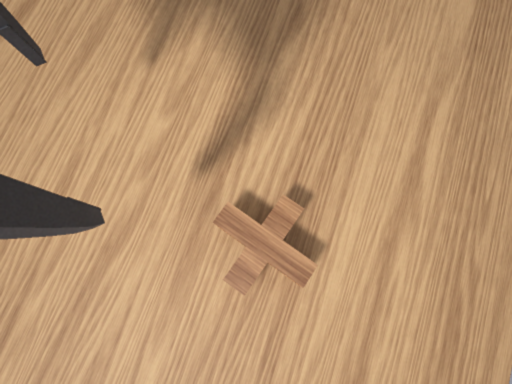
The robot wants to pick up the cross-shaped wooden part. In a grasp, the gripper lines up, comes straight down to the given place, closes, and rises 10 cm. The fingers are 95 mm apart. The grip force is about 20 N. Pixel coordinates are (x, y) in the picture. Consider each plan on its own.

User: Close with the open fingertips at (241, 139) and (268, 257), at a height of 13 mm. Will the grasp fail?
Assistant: Yes

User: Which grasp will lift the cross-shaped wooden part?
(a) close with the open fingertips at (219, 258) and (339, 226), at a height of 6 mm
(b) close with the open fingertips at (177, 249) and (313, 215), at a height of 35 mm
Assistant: (a)

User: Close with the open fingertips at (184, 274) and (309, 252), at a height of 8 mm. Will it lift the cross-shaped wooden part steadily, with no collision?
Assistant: Yes.
